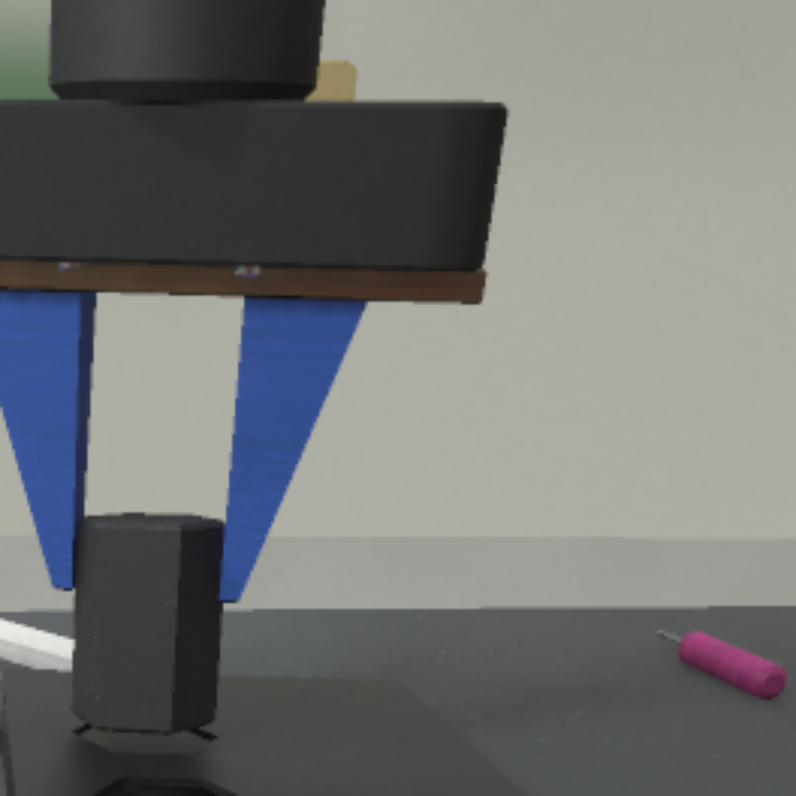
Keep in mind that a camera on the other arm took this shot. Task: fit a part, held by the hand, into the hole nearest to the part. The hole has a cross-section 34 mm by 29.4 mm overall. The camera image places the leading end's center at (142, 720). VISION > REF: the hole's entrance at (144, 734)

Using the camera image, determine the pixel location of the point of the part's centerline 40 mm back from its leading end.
(150, 540)
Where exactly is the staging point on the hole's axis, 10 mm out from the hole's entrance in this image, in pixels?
(148, 691)
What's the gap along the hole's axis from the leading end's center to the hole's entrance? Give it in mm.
2.8 mm
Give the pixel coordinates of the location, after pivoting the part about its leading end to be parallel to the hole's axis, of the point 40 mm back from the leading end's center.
(157, 541)
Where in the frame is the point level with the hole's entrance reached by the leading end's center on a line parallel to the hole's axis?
(141, 732)
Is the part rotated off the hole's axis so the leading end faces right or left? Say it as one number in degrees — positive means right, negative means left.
2
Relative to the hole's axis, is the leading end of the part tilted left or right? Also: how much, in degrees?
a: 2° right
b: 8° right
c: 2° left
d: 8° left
a
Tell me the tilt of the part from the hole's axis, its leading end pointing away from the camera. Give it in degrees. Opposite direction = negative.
-4
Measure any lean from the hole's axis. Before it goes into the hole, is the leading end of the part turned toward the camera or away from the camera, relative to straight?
toward
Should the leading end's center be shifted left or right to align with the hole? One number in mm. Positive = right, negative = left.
0.8
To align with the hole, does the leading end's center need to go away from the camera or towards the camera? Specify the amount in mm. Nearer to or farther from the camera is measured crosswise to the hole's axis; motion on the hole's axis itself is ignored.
Unclear from this view: probably between 6.0 mm towards and 5.0 mm away. A closer look or another angle would help.
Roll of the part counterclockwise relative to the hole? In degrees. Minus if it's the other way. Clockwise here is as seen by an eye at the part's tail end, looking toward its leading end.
-16
